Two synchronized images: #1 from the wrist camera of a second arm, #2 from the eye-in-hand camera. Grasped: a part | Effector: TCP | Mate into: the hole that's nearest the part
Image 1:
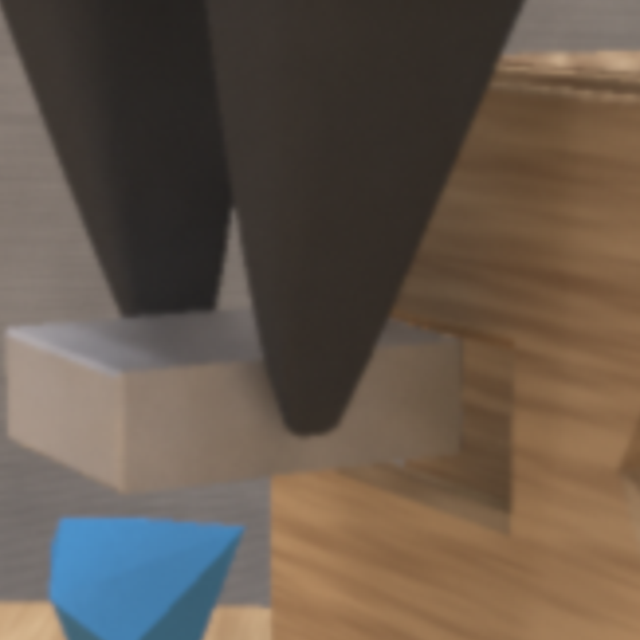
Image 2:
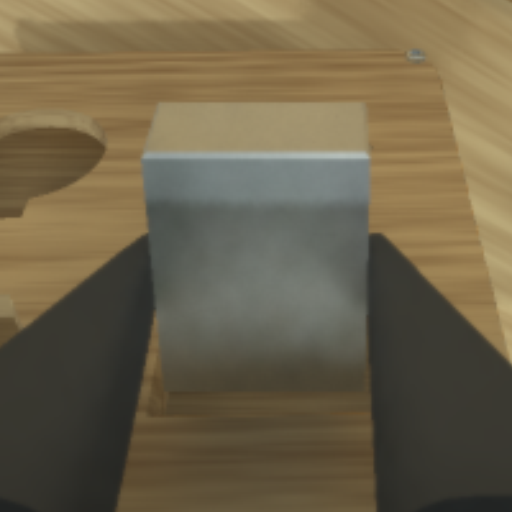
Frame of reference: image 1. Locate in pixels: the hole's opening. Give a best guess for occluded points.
x=419, y=410
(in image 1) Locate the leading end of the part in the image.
x=395, y=374
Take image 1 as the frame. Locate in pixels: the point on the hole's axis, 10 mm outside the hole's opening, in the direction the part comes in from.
x=352, y=417
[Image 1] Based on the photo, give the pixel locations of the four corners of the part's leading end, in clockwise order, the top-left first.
x=334, y=306, x=463, y=344, x=460, y=446, x=333, y=401
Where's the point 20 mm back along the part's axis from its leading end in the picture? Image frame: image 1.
x=255, y=388
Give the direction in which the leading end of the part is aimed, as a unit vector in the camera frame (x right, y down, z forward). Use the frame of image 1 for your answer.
[0.86, -0.13, 0.50]
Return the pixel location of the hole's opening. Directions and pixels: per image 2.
x=279, y=354
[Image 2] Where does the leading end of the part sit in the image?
x=267, y=359
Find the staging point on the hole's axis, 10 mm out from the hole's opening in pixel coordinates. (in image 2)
x=278, y=310
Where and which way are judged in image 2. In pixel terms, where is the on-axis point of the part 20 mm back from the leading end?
x=263, y=265
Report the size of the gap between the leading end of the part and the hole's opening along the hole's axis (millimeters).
4.7
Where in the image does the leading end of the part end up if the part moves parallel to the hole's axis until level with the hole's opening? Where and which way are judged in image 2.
x=267, y=380
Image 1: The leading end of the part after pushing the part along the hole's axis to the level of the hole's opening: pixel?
x=427, y=371
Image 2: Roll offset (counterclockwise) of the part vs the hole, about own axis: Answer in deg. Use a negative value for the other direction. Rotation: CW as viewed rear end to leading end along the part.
-1
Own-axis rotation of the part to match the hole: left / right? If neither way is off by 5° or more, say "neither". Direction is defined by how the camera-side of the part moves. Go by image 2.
neither
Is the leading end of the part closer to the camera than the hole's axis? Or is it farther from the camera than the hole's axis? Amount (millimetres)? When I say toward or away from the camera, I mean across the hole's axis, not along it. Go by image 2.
5.2 mm closer
